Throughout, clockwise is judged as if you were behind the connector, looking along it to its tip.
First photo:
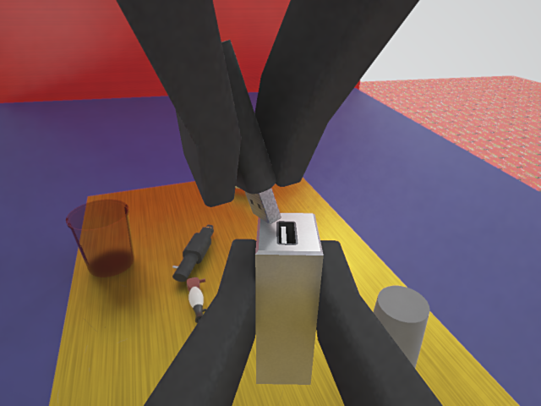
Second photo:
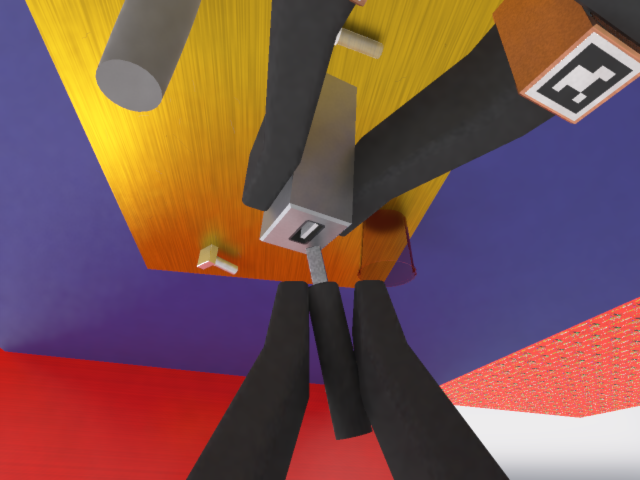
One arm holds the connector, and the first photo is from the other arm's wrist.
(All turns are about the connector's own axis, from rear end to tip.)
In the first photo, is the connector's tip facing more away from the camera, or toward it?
Away
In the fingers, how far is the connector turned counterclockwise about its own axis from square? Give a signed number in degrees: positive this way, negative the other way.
4
